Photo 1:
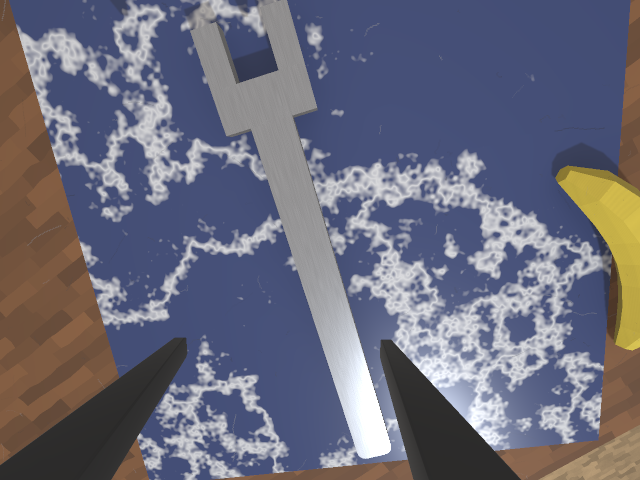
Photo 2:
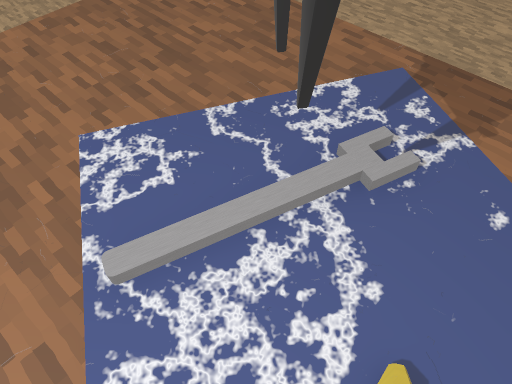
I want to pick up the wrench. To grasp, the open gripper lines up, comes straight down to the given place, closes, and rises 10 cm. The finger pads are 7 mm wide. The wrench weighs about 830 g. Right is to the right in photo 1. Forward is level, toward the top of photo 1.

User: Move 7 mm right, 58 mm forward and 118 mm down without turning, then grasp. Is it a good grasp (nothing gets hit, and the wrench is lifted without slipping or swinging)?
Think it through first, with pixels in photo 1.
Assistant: Open fingertips: (263, 144) and (363, 145)
Their height above the table: 7 mm
Way in: a finger hits the wrench at (261, 140).
Answer: No

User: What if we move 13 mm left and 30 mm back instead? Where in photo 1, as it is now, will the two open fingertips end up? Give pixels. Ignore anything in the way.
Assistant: (155, 431) and (336, 432)

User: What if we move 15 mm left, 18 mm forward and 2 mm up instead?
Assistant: (126, 291) and (331, 294)
